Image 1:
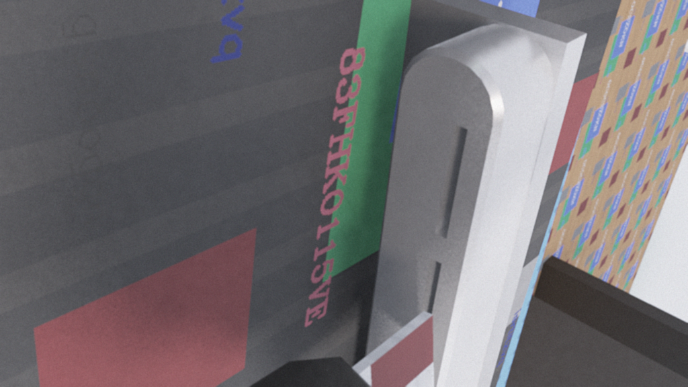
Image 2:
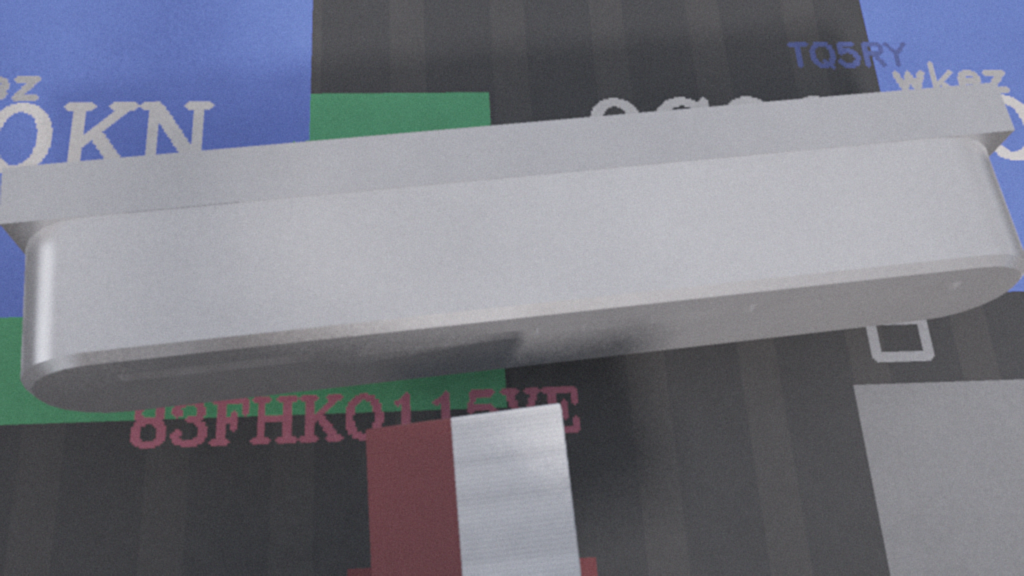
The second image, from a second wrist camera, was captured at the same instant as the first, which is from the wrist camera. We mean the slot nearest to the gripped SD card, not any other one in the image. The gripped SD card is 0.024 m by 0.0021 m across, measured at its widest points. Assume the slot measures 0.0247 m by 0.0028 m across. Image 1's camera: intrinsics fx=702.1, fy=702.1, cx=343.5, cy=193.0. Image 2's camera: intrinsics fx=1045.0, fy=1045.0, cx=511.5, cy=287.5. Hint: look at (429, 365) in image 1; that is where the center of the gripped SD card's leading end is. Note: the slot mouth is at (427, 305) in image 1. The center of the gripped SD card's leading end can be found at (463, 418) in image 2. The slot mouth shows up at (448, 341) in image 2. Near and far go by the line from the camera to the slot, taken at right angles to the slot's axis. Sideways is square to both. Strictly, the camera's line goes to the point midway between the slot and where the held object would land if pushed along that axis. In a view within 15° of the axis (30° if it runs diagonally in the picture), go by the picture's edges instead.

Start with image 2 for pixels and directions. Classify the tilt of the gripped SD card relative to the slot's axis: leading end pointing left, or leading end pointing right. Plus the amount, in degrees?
right, 3°

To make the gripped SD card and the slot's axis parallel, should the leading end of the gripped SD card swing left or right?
left

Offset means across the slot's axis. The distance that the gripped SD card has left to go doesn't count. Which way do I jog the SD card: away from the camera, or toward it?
away

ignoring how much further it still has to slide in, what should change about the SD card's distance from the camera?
make it farther

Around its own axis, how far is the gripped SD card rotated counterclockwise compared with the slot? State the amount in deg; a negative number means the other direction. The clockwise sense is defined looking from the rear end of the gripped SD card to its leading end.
+12

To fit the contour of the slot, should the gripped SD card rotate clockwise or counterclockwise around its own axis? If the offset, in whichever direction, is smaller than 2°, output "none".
clockwise

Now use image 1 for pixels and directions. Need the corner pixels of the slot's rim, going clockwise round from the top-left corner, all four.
(430, 257), (441, 263), (424, 350), (414, 343)

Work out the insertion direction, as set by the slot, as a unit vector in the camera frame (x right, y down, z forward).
[0.65, -0.37, 0.66]

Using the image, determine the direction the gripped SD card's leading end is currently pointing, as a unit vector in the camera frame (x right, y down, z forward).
[0.65, -0.33, 0.69]

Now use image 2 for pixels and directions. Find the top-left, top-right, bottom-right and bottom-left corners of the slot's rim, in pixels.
(356, 348), (538, 328), (536, 335), (358, 355)

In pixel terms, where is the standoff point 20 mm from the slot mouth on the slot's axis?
(467, 486)

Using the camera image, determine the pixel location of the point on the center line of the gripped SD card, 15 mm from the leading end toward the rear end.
(473, 542)

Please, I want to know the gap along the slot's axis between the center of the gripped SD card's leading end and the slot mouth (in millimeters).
13.9 mm

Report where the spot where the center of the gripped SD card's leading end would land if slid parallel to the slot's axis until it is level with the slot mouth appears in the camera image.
(449, 313)

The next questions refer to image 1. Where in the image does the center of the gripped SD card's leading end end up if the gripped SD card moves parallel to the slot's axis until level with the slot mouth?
(467, 329)

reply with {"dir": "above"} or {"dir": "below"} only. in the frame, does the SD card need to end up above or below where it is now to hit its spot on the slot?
{"dir": "above"}

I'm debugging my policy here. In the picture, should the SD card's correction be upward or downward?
Upward
